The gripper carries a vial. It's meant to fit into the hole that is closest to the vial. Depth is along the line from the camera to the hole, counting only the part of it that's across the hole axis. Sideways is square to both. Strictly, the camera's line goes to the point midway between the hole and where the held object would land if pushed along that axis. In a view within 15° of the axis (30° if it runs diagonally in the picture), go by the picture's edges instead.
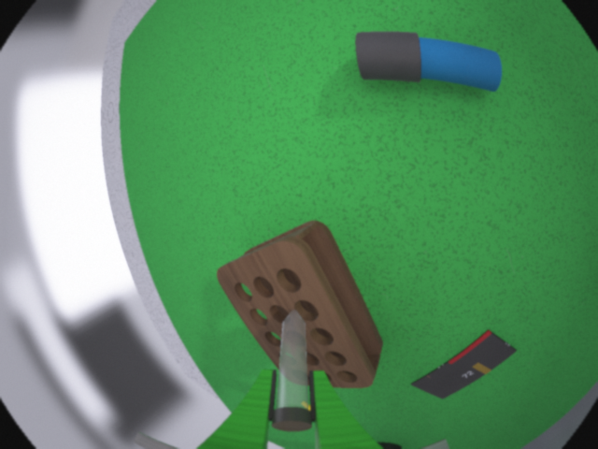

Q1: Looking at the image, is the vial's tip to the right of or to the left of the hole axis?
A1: left
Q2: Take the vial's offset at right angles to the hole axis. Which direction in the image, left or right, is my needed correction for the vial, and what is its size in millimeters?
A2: Right, 5.6 mm
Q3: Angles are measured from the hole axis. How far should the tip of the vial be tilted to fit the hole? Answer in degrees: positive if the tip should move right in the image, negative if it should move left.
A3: +24°
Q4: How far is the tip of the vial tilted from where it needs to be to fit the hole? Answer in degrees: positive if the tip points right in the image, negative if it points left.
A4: -24°
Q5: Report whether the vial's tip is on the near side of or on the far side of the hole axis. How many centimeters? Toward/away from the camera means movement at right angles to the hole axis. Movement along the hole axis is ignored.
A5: far side, 0.36 cm
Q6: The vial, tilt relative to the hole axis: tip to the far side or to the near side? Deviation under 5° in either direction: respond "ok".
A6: far side
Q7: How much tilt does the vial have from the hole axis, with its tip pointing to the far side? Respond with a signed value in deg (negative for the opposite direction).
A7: 13
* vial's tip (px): (294, 311)
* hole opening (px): (306, 311)
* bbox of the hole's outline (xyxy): [294, 300, 318, 321]
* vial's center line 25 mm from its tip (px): (293, 341)
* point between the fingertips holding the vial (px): (292, 372)
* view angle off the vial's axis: 42°
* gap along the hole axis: 0.30 cm
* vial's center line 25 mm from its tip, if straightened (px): (272, 338)
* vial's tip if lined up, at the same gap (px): (303, 313)
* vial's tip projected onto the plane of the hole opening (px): (296, 308)
